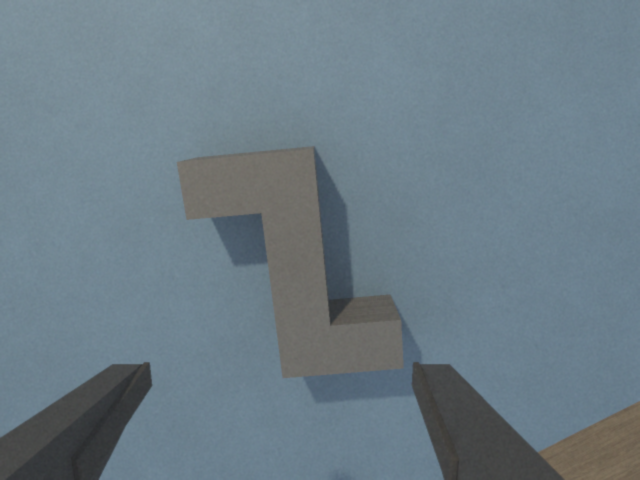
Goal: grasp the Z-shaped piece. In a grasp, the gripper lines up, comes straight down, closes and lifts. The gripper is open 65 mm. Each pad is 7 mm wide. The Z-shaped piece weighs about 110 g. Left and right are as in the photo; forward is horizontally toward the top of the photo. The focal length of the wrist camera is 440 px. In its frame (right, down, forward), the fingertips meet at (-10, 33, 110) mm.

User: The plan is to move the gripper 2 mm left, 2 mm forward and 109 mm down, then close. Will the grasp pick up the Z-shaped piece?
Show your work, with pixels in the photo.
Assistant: Open fingertips: (230, 250) and (363, 250)
Their height above the table: 6 mm
Way in: clear.
The fingers overlap it by 26 mm from their tips.
Width at the pads: 24 mm
Once gripped, the pads press on it about 5° from head-on.
Weight: about 110 g
Center of mass: (298, 260), 2 mm horizontally from the middle of where it's gripped
The pads can hold that.
Answer: Yes

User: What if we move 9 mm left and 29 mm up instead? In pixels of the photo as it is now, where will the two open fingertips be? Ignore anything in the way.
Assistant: (43, 459) and (393, 459)

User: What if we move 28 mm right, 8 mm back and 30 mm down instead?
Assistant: (277, 345) and (480, 345)

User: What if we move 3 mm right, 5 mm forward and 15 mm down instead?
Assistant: (181, 327) and (413, 327)

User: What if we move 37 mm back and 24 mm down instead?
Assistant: (190, 433) and (391, 433)

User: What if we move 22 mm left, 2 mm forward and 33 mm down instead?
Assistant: (122, 311) and (324, 311)

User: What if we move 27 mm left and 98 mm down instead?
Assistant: (172, 260) and (312, 259)
